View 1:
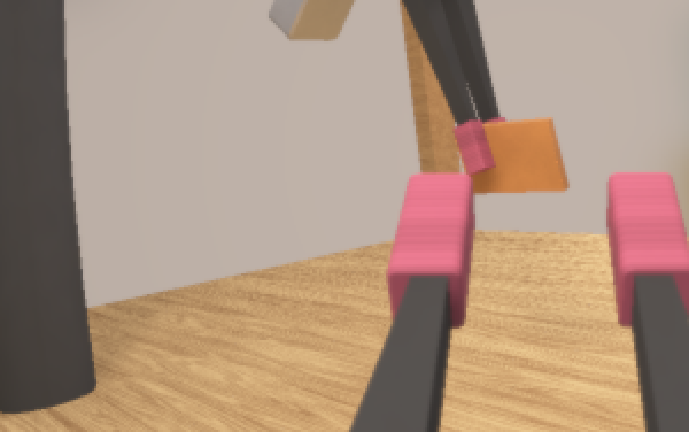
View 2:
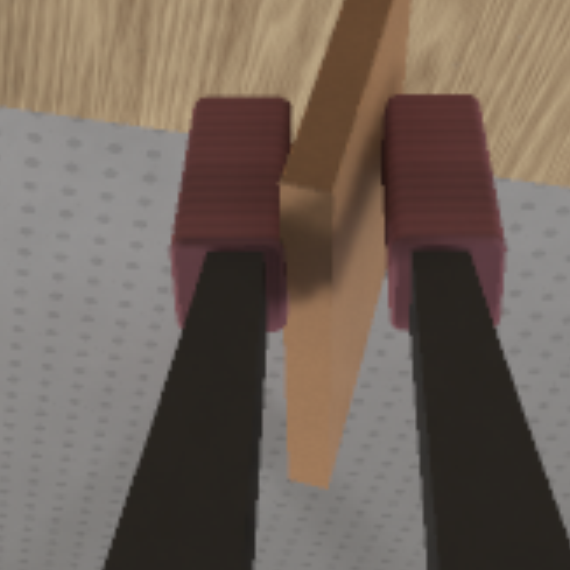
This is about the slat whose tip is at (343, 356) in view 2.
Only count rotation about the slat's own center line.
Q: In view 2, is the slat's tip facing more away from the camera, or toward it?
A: away
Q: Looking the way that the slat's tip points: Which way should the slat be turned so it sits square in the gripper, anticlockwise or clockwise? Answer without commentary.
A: anticlockwise
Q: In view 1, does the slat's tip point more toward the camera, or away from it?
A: toward
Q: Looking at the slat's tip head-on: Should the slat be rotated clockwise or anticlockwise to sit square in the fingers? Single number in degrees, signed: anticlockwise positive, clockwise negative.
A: -14
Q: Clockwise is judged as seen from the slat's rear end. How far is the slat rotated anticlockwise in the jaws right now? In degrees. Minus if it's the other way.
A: -14
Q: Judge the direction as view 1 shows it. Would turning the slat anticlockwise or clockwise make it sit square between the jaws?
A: clockwise
